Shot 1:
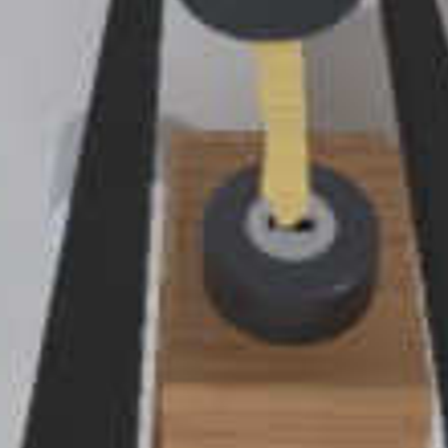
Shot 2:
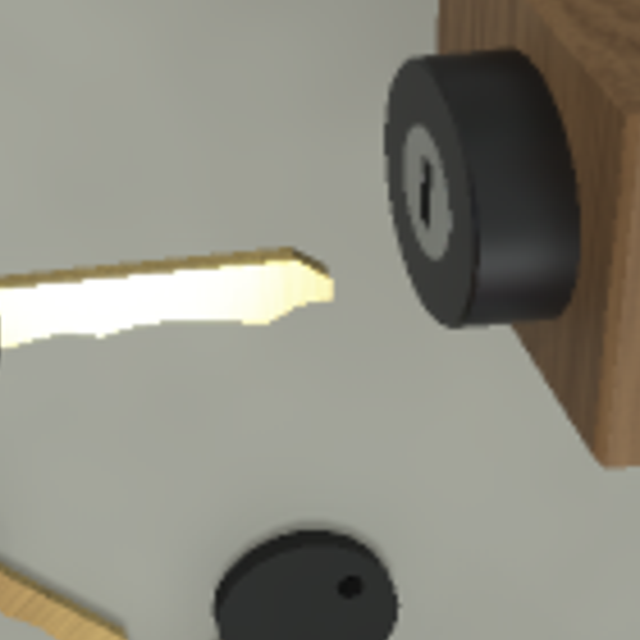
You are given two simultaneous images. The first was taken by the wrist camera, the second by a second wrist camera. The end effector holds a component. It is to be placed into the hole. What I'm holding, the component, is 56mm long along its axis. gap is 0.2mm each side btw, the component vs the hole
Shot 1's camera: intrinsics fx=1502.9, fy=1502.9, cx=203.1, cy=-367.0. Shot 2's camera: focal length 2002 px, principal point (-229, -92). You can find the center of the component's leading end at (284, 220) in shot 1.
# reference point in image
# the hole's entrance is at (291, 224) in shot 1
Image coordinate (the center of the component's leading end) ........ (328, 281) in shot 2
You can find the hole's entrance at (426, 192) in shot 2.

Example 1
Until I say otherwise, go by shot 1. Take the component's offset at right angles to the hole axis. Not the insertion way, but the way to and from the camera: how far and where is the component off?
10.7 mm too close to the camera

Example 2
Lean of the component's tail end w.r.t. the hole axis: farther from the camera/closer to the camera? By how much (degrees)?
4 deg farther

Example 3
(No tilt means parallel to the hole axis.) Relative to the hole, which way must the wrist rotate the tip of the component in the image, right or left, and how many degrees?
Left, 4 degrees

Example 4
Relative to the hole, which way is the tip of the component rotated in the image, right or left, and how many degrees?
Right, 4 degrees
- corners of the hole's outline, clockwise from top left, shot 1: (266, 216), (315, 217), (316, 231), (266, 231)
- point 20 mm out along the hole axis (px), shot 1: (294, 119)
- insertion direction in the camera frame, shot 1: [0.00, 0.90, 0.44]
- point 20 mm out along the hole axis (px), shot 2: (217, 211)
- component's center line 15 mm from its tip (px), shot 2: (161, 298)
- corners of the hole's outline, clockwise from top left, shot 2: (423, 153), (432, 167), (429, 230), (420, 216)
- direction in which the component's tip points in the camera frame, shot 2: [0.99, -0.12, -0.10]
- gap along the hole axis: 12.4 mm
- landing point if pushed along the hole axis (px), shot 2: (464, 268)
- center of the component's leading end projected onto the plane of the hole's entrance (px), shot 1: (282, 285)

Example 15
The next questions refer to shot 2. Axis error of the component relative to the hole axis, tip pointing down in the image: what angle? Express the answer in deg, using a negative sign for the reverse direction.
0
